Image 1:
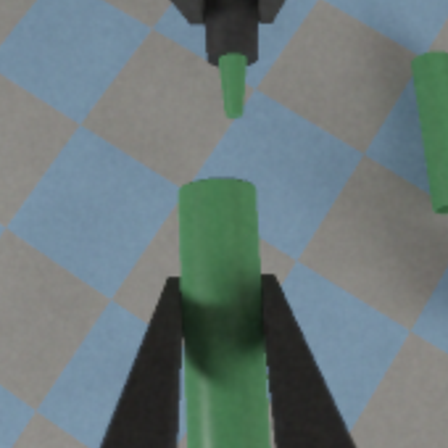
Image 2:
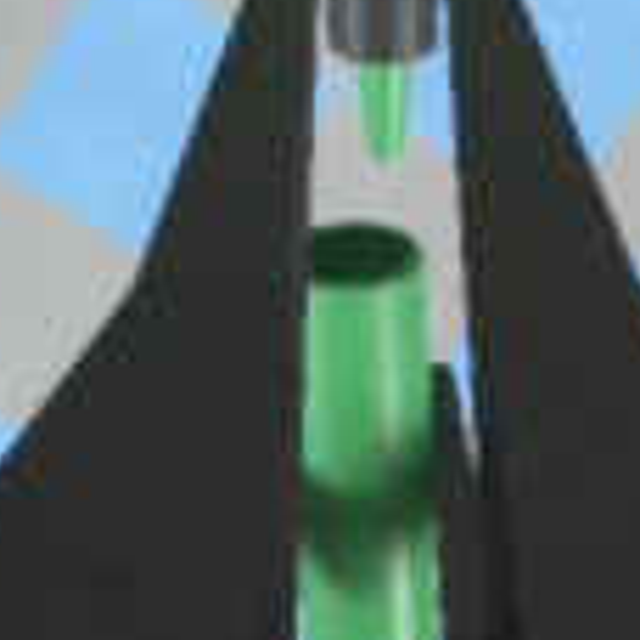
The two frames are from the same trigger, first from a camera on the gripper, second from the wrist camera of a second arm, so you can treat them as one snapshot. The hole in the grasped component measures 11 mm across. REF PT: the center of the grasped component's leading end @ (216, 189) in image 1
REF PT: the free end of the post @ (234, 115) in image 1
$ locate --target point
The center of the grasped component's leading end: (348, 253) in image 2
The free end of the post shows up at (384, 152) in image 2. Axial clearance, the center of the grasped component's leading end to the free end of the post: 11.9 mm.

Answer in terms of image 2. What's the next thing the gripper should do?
Swing the grasped component's rear end 5° farther from the camera, pivoting on its leading end. Shift the grasped component 3.3 mm right and 3.3 mm closer to the camera. Then guide it straight on.
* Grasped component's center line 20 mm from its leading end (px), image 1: (222, 305)
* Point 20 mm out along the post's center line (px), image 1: (237, 232)
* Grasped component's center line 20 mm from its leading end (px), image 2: (359, 442)
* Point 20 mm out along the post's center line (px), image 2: (388, 349)
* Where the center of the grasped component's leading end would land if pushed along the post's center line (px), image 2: (345, 134)
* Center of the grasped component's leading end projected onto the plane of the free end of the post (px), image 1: (215, 122)
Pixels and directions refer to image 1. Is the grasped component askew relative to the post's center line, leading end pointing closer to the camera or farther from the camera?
Farther
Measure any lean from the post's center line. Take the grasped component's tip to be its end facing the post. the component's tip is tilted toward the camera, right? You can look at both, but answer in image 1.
no
